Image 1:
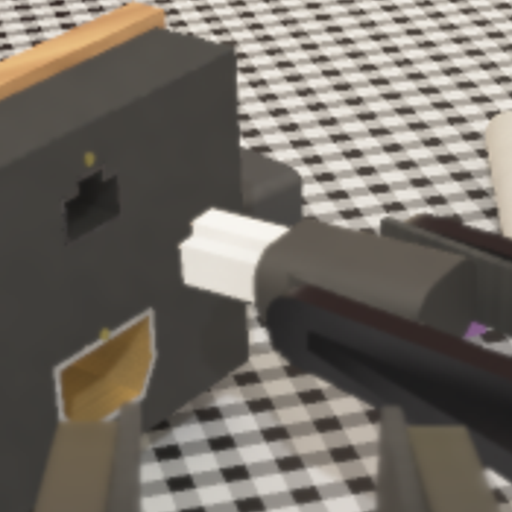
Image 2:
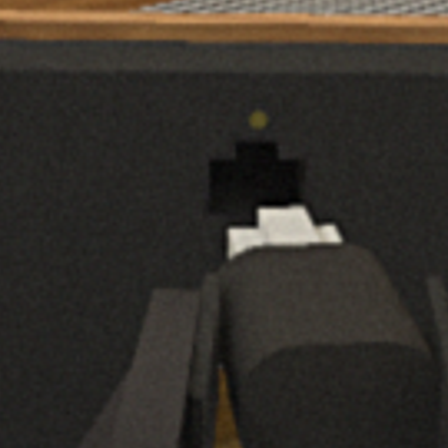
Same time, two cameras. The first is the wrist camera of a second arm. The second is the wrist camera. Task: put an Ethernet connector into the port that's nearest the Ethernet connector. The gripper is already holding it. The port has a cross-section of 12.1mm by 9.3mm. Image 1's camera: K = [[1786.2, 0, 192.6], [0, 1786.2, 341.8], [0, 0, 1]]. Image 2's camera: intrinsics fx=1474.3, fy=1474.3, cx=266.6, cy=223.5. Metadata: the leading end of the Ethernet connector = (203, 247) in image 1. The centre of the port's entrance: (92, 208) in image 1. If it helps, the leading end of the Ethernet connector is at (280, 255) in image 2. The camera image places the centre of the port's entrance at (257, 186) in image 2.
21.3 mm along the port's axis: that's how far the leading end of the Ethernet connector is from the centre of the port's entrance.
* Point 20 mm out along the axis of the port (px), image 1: (189, 241)
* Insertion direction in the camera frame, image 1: [-0.77, -0.29, 0.57]
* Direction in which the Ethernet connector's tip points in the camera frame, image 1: [-0.80, -0.24, 0.54]
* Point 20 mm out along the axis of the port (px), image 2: (264, 239)
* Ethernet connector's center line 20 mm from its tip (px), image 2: (305, 319)
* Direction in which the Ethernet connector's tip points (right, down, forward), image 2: [-0.11, -0.29, 0.95]
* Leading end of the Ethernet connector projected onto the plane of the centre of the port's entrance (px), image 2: (271, 197)
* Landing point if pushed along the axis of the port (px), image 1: (100, 212)

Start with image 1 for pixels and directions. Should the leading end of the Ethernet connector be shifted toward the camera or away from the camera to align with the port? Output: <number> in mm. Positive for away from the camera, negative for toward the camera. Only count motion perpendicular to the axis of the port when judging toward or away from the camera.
-2

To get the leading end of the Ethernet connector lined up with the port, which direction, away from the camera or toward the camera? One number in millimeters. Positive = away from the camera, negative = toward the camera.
-2

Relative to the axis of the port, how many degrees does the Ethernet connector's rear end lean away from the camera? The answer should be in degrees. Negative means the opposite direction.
2

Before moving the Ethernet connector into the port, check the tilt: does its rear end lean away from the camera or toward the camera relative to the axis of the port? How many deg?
2 deg away

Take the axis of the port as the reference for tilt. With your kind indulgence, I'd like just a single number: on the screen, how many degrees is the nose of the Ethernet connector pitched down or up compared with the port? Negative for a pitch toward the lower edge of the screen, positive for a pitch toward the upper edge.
-3°

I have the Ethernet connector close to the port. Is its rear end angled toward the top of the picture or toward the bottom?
Top

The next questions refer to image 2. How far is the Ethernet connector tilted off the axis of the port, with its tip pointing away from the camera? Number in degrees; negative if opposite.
1
